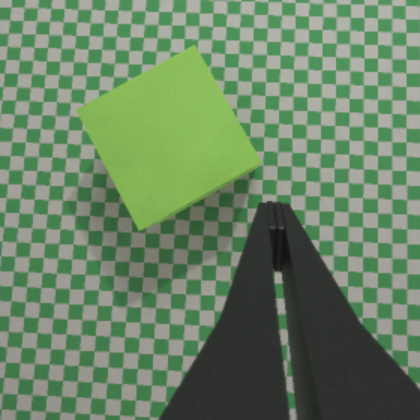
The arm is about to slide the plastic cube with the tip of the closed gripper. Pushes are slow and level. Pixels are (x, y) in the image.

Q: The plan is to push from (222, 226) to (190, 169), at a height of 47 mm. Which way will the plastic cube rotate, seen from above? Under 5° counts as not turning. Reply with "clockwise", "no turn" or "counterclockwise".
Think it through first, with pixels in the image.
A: In the image, it goes mostly up.
The center of mass is at (177, 142). Projected to the push's height, it's at (172, 139).
The push's line passes through the center of mass.
Pushing up, through the center of mass, slides it with almost no turn.
Answer: no turn
